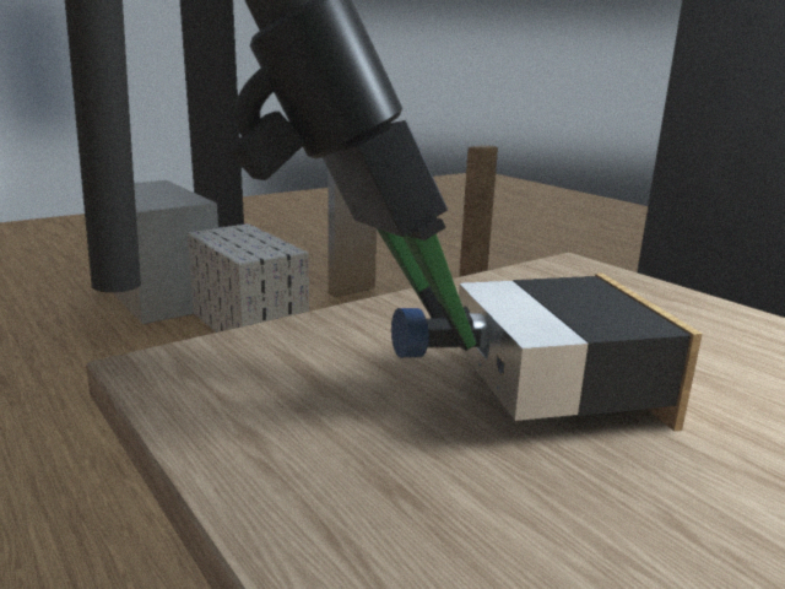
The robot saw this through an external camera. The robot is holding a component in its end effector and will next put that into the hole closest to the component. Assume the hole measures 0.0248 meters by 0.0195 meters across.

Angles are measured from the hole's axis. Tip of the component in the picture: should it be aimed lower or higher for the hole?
higher
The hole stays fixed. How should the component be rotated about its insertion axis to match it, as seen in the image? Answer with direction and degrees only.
clockwise 9 degrees
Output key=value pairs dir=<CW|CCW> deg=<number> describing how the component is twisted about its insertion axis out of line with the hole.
dir=CCW deg=9
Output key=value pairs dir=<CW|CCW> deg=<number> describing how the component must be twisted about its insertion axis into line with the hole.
dir=CW deg=9
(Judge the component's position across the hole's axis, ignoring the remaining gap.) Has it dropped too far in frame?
No
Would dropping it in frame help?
Yes
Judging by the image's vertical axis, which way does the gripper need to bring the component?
Down
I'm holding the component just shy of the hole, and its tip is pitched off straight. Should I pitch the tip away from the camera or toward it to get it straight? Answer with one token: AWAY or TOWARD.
TOWARD
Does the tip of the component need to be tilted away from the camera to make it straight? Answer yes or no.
no
